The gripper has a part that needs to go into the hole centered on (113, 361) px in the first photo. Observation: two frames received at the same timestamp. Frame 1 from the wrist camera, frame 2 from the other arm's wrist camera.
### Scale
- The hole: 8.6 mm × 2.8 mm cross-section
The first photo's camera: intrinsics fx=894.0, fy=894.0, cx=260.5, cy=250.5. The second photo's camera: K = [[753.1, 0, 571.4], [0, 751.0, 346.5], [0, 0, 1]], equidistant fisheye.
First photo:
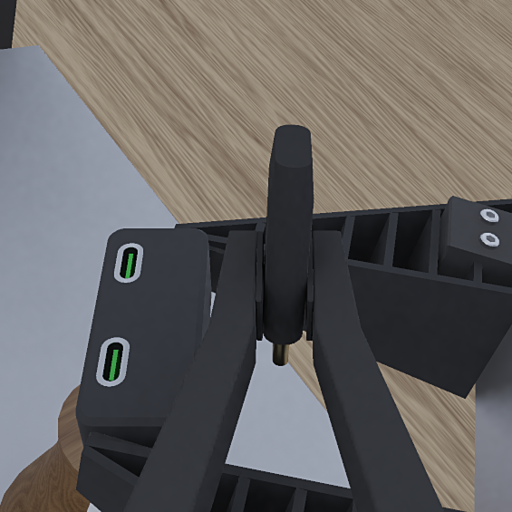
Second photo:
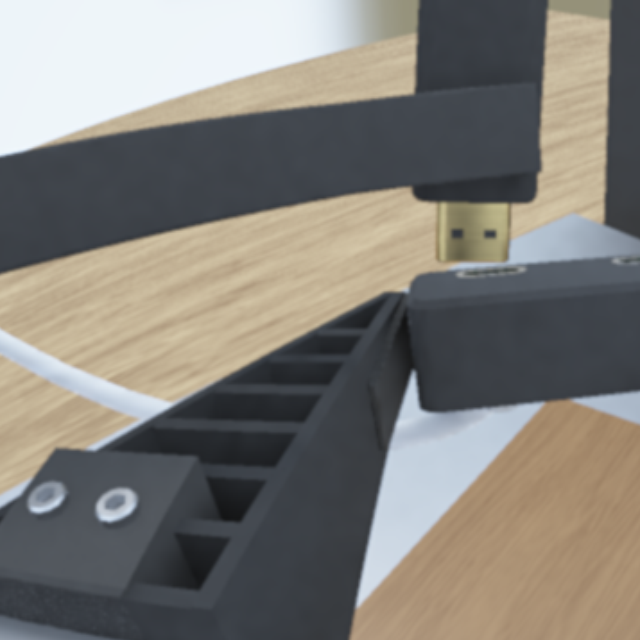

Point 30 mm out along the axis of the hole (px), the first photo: (88, 230)
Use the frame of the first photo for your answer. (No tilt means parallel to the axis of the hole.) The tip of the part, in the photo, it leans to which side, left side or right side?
left
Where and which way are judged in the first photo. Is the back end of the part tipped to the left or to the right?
right
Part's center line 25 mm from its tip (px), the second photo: (481, 36)
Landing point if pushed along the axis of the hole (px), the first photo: (279, 379)
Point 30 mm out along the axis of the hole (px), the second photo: (478, 72)
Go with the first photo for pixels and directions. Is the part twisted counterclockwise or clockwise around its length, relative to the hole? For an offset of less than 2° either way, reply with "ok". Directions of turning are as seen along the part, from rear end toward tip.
ok
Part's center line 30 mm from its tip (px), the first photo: (290, 193)
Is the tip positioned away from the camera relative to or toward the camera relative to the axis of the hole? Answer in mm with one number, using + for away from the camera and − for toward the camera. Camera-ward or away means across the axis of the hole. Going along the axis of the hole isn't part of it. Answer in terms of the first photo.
-7
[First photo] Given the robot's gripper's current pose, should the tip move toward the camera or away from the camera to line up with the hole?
Away
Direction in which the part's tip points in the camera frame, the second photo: [-0.06, 0.94, 0.34]
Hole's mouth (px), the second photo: (491, 271)
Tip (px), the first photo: (280, 348)
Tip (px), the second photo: (472, 260)
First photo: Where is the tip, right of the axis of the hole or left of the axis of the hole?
Right
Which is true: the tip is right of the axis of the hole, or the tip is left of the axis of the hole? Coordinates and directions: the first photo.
Right
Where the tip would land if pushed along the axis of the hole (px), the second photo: (477, 326)
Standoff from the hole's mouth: 8 mm
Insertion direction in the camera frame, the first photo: [0.01, 0.73, 0.69]
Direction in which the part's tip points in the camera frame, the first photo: [-0.03, 0.79, 0.61]
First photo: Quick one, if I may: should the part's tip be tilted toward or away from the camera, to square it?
Away
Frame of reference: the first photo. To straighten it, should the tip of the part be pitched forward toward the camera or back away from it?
The tip should be pitched back away from the camera.
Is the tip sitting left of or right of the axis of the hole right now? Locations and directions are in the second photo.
Left
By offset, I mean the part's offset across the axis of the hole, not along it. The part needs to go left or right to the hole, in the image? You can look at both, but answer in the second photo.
Right
